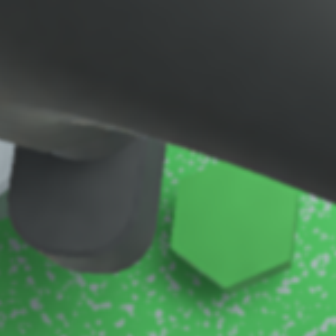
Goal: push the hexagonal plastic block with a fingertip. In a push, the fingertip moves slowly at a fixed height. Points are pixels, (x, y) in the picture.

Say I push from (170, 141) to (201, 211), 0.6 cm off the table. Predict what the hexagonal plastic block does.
It slides, and turns counterclockwise by about 30° (seen from above).
